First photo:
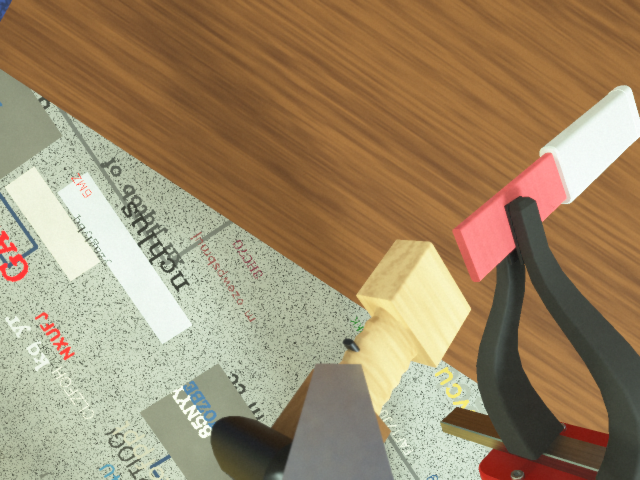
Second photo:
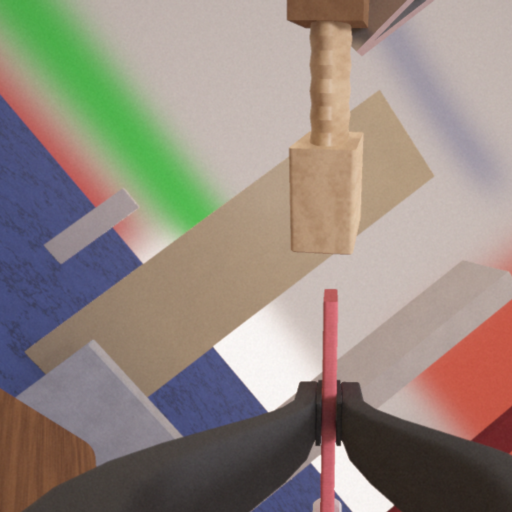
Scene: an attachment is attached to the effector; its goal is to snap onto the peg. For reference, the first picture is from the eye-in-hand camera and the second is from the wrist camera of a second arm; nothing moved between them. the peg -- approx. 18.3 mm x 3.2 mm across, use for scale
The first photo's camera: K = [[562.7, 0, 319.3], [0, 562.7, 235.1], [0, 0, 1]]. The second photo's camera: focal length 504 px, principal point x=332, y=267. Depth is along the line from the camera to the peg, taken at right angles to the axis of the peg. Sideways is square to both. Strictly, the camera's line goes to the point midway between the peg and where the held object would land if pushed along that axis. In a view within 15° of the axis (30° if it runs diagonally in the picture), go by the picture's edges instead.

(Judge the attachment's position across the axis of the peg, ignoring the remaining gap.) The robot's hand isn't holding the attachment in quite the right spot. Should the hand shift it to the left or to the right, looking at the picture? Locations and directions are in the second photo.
It should shift it to the right.
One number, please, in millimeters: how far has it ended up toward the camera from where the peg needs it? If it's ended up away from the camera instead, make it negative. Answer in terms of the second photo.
-2.0 mm
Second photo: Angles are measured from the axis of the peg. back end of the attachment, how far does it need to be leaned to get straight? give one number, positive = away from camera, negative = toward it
+16°
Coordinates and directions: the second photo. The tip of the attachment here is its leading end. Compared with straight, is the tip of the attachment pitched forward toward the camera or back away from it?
The tip is pitched back away from the camera.
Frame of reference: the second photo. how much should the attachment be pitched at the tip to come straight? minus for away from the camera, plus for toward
+16°
